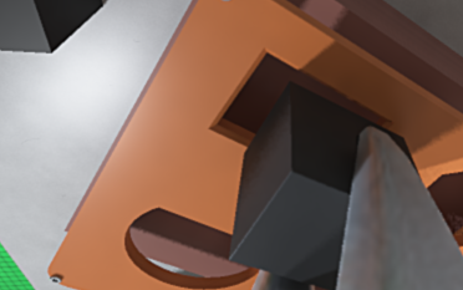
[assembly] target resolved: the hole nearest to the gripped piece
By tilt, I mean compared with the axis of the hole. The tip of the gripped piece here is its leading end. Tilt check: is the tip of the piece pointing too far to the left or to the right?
left
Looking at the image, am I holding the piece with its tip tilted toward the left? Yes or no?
Yes
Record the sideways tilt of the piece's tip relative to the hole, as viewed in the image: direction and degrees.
Left, 4°
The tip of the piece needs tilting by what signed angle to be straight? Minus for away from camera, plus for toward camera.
+5°
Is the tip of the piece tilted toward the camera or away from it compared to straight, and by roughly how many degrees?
Away from the camera, 5°
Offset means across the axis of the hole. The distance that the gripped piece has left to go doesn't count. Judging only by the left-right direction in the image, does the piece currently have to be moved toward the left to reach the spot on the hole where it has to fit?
Yes
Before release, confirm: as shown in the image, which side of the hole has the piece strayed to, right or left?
Right
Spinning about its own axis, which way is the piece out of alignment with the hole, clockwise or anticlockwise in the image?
It's out anticlockwise.
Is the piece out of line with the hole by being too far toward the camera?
No
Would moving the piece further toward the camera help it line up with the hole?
Yes
